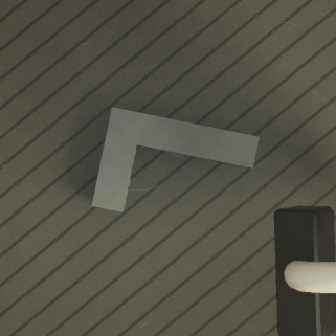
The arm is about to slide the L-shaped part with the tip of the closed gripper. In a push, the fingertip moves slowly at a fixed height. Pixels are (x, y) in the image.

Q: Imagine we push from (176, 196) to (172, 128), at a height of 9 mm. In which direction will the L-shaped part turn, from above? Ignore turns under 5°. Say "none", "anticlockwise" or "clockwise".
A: anticlockwise

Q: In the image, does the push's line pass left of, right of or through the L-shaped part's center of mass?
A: Right of it

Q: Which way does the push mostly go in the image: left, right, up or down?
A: up
